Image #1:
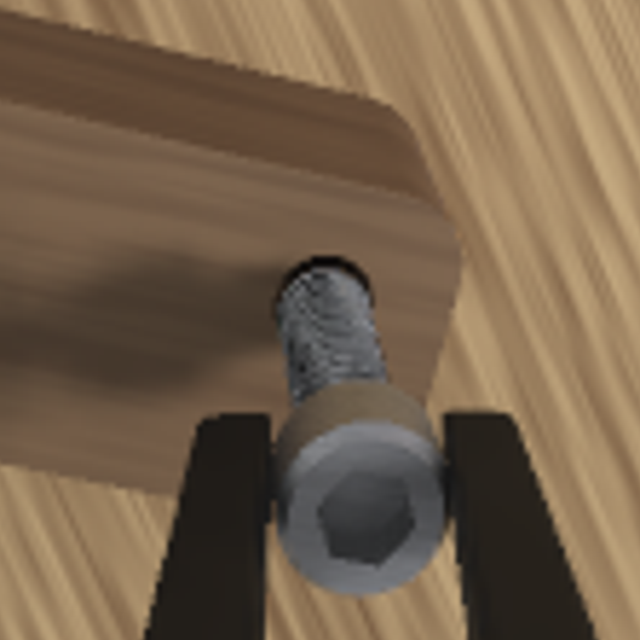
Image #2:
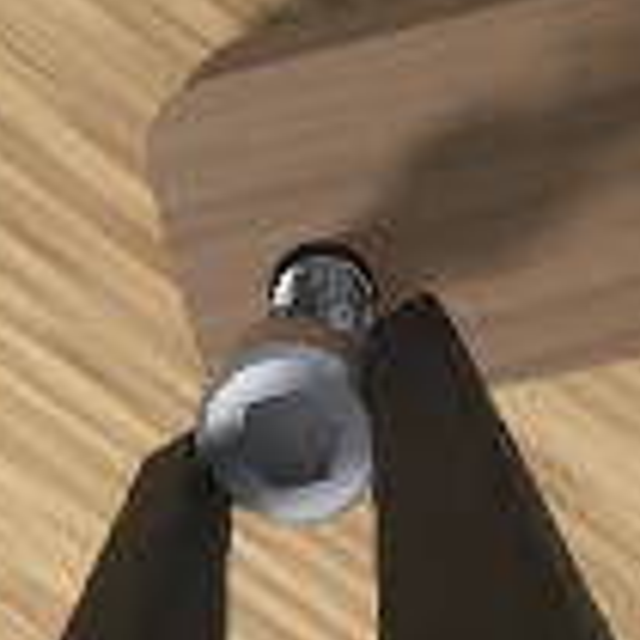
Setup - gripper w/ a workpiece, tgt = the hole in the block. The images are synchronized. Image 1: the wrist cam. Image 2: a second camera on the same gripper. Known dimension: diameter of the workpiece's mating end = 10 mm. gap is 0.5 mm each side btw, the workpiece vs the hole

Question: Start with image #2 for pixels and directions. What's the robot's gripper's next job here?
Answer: It's lined up and straight, so push it straight in.
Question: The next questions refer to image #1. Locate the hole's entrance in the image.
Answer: (324, 304)
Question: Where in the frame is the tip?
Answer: (323, 310)
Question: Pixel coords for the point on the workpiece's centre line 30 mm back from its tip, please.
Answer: (363, 504)
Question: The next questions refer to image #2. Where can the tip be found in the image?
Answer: (325, 301)
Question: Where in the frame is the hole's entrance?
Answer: (322, 293)
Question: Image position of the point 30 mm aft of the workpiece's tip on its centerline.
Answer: (290, 432)
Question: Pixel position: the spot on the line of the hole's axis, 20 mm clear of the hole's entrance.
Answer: (301, 370)
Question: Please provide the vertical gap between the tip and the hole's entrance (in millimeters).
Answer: 2 mm
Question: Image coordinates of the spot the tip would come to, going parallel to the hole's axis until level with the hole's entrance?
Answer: (327, 295)
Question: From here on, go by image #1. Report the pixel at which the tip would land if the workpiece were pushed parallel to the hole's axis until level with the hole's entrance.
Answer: (321, 301)
